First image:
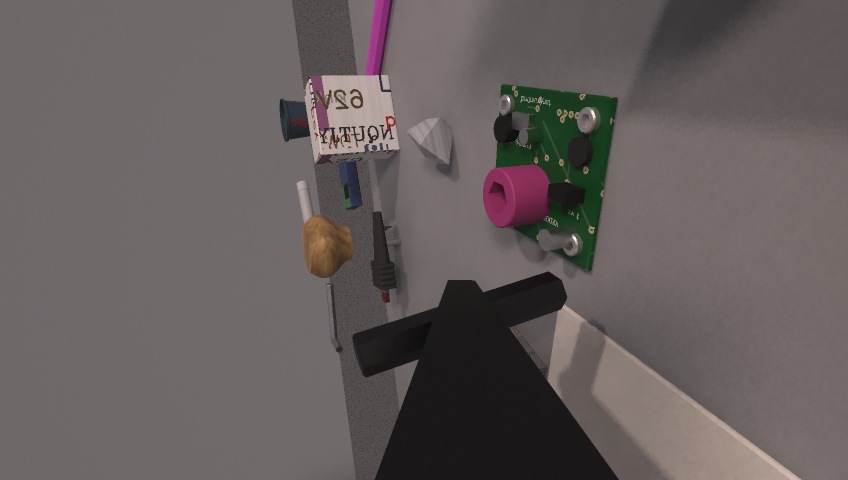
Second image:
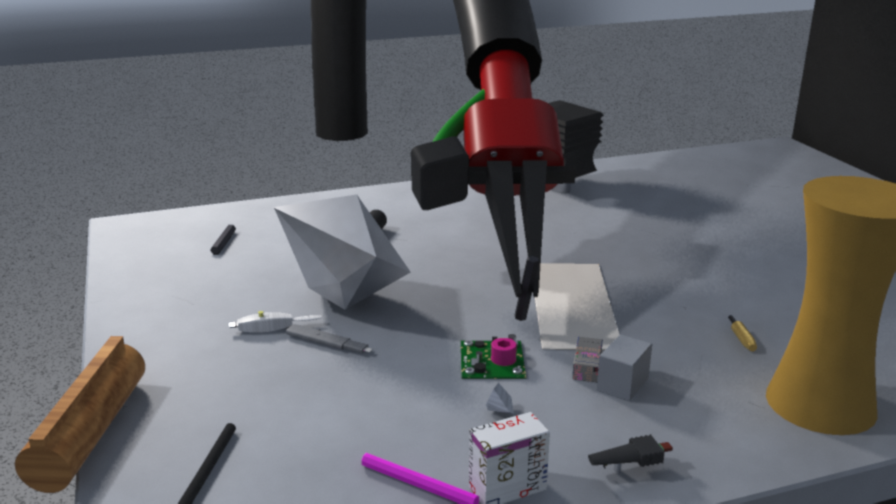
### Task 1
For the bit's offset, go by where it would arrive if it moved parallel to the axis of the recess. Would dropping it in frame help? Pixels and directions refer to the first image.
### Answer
No
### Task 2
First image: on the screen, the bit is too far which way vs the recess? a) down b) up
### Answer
a
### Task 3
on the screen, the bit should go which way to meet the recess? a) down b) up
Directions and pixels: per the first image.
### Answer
b
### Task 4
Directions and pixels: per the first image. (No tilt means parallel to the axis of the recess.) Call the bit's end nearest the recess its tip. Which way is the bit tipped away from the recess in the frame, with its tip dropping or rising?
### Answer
rising
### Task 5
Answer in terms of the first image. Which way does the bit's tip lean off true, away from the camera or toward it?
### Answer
Toward
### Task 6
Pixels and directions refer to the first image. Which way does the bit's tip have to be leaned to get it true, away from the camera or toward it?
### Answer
Away
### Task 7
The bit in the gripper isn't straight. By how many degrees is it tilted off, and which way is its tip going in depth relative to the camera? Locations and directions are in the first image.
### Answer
6°, tip toward the camera
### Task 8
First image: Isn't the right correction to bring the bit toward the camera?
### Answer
No
